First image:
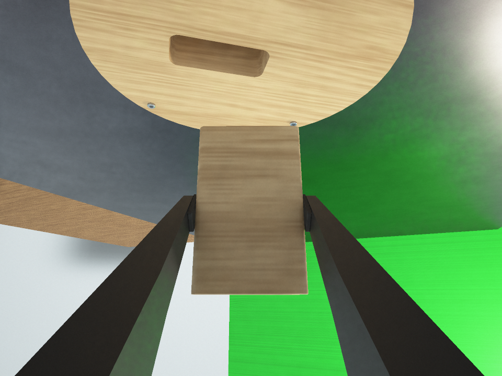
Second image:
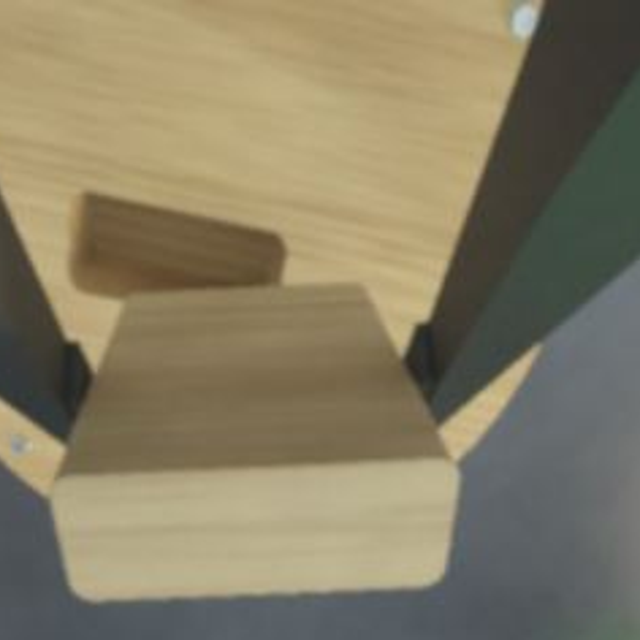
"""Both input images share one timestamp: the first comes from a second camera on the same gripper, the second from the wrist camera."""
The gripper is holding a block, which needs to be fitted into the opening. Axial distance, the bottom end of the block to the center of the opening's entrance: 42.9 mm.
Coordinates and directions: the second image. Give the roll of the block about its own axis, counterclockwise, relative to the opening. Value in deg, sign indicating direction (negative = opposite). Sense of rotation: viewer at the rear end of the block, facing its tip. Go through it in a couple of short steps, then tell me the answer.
Across its tip, its midline runs from (127, 341) to (365, 329)
Matched to the opening, that would run from (126, 311) to (360, 358)
So it's rolled about 14° counterclockwise
Answer: 14
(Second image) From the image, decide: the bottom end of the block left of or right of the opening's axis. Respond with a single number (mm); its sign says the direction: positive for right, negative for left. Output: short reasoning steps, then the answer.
Tip at (245, 335), opening at (176, 263)
Gap along the axis ≈ 42.9 mm
Pushed straight in, it lands at (243, 277)
Its miss has a component of 67.2 px right
Scale that way ≈ 4.2 px/mm
Offset = 67.2 / 4.2 = 16.0 mm
Answer: 16.0
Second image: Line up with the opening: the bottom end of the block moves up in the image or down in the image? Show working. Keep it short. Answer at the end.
Tip at (245, 335), opening at (176, 263)
Gap along the axis ≈ 42.9 mm
Pushed straight in, it lands at (243, 277)
Its miss has a component of 14.3 px down in the image
Scale that way ≈ 4.63 px/mm
Offset = 14.3 / 4.63 = 3.1 mm
Answer: up
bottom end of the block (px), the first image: (249, 134)
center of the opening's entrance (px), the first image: (219, 57)
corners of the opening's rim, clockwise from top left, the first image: (168, 33), (271, 51), (260, 78), (168, 63)
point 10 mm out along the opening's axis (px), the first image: (218, 73)
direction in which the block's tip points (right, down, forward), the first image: [0.00, -0.95, 0.32]
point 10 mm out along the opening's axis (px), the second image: (173, 274)
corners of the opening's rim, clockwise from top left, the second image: (69, 186), (291, 235), (271, 331), (65, 290)
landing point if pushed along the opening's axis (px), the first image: (249, 63)
